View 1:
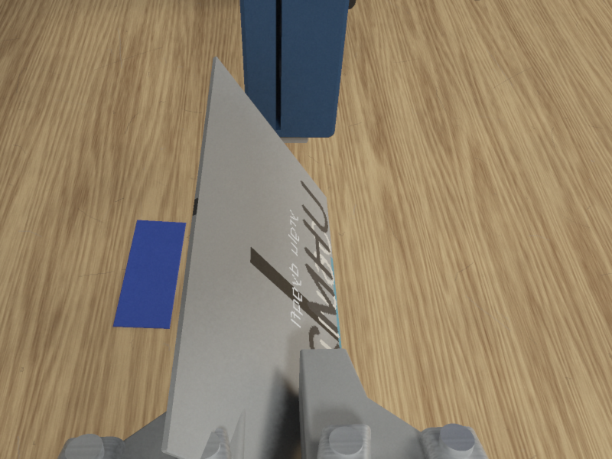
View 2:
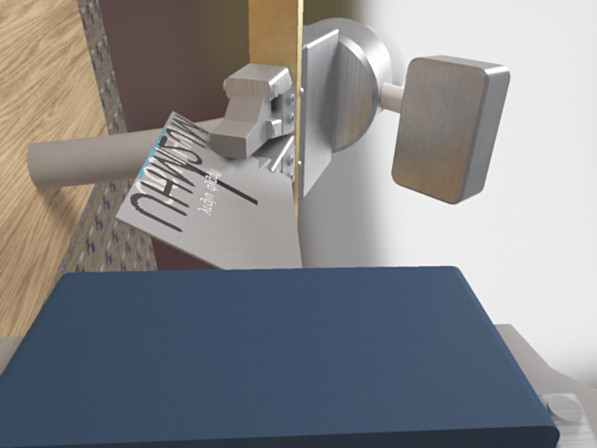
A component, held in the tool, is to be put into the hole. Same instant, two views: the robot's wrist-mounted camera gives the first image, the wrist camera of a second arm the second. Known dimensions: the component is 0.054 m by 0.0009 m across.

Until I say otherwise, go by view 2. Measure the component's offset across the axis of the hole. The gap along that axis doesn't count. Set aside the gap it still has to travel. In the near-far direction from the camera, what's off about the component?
It's too far from the camera.

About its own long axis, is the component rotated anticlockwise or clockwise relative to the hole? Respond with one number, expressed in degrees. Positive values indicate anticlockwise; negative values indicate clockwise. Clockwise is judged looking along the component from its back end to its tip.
32

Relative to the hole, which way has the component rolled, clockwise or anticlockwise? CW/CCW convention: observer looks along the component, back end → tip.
Anticlockwise

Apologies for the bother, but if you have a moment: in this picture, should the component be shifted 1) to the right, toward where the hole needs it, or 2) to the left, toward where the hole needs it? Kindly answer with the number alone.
1

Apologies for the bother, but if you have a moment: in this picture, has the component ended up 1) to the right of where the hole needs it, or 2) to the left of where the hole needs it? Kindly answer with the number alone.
2

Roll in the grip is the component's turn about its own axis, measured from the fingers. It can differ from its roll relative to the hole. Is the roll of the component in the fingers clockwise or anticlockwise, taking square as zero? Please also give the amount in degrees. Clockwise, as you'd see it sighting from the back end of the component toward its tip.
Anticlockwise, 32°
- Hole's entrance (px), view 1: (278, 54)
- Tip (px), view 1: (277, 136)
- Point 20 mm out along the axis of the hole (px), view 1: (279, 95)
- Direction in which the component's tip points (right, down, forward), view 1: [-0.05, -0.76, 0.65]
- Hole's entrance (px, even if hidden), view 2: (239, 344)
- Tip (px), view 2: (217, 267)
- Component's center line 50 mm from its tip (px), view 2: (228, 184)
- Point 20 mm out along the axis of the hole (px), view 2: (242, 285)
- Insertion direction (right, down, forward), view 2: [0.06, 0.48, -0.87]
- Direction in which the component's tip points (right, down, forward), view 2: [0.06, 0.48, -0.87]
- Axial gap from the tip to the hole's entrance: 29 mm
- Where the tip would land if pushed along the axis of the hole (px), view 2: (205, 347)
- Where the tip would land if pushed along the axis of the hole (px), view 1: (276, 74)

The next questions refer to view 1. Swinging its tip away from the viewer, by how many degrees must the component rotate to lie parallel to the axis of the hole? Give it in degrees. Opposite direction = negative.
0
